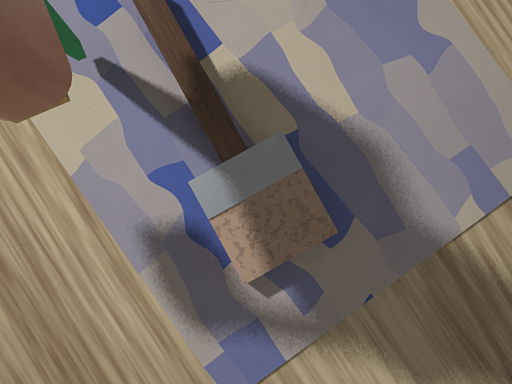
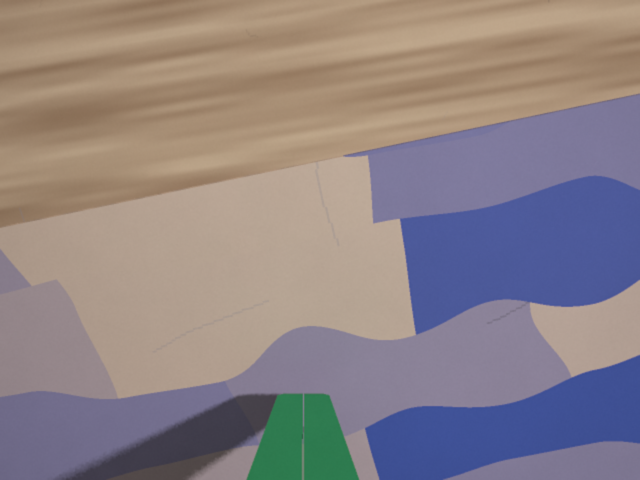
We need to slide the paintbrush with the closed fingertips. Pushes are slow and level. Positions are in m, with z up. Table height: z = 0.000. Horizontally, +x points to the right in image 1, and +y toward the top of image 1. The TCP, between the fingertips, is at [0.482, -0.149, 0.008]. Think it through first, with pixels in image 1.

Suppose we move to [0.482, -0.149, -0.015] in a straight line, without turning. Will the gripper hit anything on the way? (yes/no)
Path of the gripper's tip: [80, 51] to [94, 65]
Height above the table: 0.008 m to -0.015 m
After 0.009 m, a finger hits the table at [86, 48].
Answer: yes
